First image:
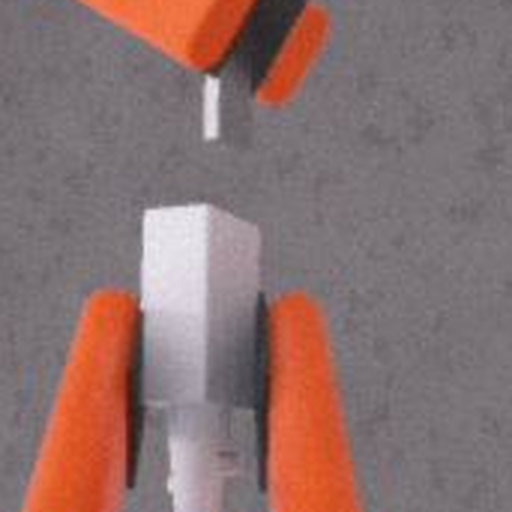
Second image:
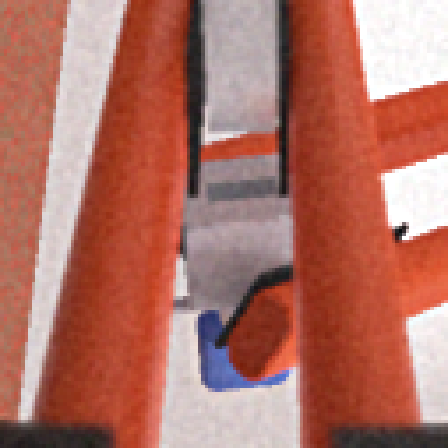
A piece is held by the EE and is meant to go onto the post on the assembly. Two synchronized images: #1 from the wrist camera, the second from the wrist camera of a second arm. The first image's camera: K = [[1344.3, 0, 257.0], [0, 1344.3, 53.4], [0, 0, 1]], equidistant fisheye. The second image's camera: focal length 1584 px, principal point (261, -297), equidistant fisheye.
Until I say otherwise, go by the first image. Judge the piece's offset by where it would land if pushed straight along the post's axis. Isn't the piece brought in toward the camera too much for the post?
No
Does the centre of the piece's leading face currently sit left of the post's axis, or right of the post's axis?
left
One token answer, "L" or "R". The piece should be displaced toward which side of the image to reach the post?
R
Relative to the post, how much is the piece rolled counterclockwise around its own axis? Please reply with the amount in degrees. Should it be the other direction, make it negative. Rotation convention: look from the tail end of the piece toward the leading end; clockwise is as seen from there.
-7
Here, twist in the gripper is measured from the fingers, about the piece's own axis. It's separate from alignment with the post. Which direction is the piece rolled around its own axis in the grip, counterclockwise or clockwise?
counterclockwise
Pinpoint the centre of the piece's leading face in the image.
(203, 219)
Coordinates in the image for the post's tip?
(227, 145)
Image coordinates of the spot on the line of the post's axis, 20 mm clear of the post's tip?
(224, 315)
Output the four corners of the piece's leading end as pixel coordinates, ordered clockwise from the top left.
(142, 209), (207, 203), (261, 227), (199, 233)
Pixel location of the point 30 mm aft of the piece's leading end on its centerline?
(197, 477)
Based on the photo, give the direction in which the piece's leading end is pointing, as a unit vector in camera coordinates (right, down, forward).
[0.01, -0.94, 0.34]
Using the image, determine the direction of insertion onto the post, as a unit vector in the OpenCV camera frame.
[0.01, -0.94, 0.34]
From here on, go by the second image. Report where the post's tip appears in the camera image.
(242, 124)
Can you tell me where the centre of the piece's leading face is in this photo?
(241, 189)
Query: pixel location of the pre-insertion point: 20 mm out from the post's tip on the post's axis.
(244, 211)
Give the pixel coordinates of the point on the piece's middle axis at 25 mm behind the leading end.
(243, 285)
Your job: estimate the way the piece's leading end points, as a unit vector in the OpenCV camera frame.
[0.00, -0.72, -0.70]
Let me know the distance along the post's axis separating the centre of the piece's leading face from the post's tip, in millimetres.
8.4 mm
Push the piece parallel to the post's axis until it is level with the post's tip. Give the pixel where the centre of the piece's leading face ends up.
(240, 151)
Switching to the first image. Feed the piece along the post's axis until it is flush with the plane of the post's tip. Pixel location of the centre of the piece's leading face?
(205, 149)
